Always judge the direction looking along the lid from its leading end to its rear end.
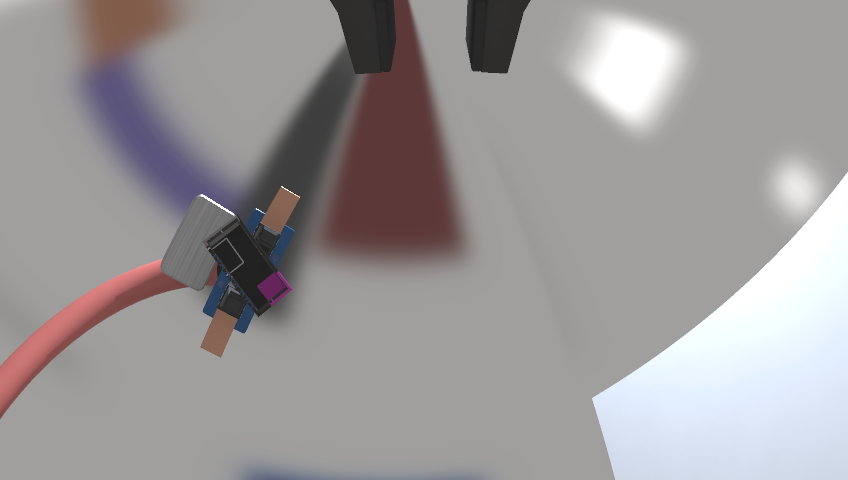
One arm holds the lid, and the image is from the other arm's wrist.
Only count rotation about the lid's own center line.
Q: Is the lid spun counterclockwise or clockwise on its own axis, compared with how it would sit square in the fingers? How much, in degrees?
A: 25° clockwise

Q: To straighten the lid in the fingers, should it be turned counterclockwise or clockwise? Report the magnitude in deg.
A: 25° counterclockwise
